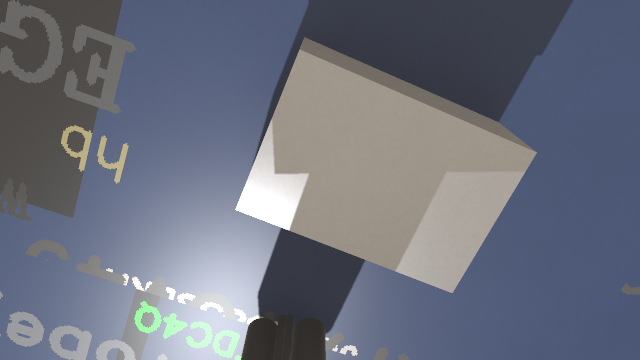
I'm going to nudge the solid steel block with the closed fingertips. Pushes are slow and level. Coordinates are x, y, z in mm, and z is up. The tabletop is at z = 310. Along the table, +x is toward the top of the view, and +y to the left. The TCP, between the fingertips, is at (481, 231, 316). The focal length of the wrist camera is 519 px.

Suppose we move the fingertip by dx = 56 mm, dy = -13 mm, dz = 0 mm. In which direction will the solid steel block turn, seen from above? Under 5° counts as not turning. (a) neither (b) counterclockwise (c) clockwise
c

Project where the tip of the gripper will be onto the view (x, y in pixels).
(343, 118)

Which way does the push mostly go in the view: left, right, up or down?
up

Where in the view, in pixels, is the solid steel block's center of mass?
(376, 162)

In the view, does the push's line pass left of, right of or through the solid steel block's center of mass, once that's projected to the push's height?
Left of it

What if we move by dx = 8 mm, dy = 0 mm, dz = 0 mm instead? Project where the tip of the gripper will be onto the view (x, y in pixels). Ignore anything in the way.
(286, 314)
